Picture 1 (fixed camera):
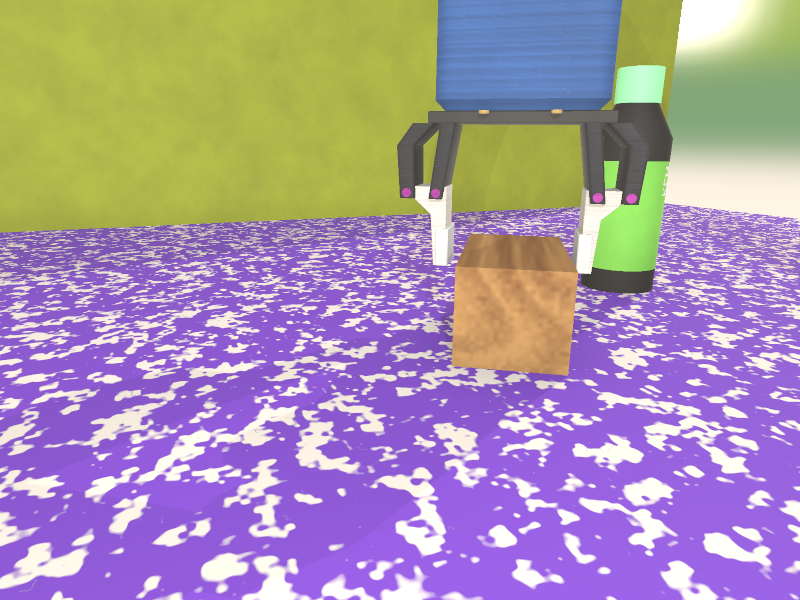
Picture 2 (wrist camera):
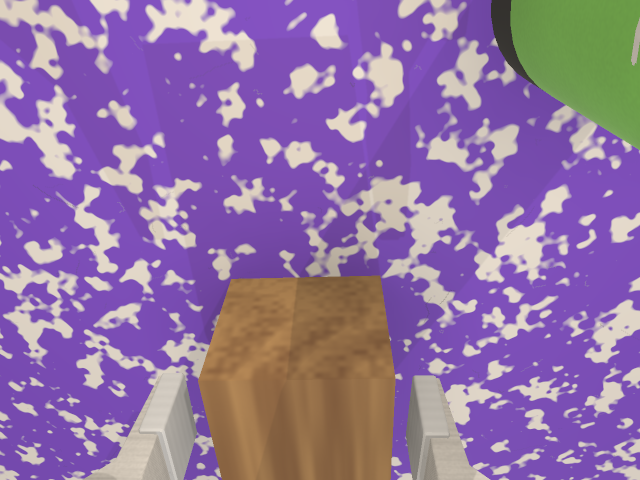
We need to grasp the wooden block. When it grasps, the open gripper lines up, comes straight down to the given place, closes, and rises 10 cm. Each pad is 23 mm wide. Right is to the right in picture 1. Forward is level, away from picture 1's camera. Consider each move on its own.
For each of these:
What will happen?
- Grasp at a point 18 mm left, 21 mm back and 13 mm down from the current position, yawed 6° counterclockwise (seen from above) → A finger hits the wooden block on the way in.
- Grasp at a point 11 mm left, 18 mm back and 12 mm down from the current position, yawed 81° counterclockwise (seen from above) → A finger hits the wooden block on the way in.
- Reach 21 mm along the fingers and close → It's held firmly, and lifts cleanly.
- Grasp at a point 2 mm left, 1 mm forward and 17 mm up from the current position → The fingers miss it, and close on air.
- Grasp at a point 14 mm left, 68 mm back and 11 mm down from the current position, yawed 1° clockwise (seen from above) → It's held firmly, and lifts cleanly.
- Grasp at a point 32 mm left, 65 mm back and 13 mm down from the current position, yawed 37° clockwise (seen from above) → It slips out as the fingers close.
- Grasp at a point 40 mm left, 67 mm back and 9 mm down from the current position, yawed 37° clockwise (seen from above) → It slips out as the fingers close.
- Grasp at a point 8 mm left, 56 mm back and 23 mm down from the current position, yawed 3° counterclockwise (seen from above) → It's held firmly, and lifts cleanly.
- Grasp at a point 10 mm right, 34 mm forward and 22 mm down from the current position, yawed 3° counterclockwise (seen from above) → A finger catches its edge, and pushes it aside.
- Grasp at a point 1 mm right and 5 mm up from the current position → It's held firmly, and lifts cleanly.
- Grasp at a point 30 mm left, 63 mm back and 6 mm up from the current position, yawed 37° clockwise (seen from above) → It slips out as the fingers close.
